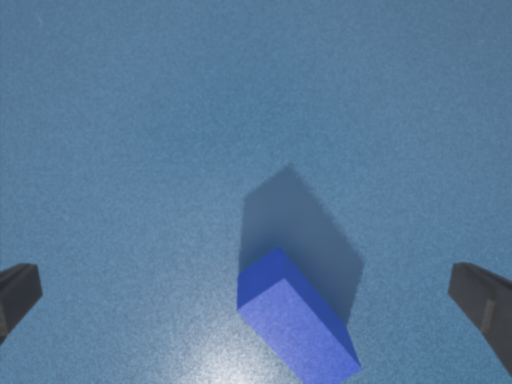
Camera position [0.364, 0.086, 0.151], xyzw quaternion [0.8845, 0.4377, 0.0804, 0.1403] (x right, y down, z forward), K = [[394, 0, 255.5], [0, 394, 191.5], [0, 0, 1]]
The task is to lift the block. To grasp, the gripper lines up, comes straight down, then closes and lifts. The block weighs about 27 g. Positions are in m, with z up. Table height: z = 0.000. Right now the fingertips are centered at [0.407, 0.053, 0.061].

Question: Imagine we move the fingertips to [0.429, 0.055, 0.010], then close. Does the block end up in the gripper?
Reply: No.
